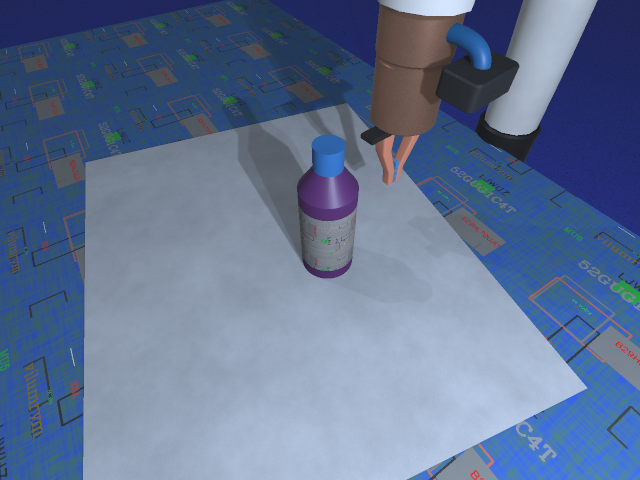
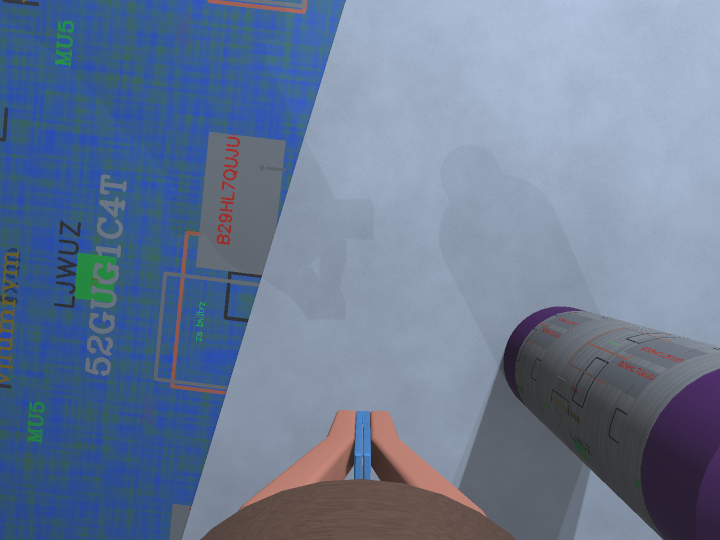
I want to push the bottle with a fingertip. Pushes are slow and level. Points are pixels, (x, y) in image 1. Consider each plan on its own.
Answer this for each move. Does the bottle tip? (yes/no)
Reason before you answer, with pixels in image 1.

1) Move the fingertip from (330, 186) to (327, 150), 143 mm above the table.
Center of mass: (327, 219)
The push is 143 mm up, and the edge of the base is 29 mm past the center of mass.
Tipping takes table friction over about 0.2, and most tables have more.
Answer: yes

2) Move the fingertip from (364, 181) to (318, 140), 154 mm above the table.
Center of mass: (327, 219)
The push is 154 mm up, and the edge of the base is 29 mm past the center of mass.
Tipping takes table friction over about 0.2, and most tables have more.
Answer: yes
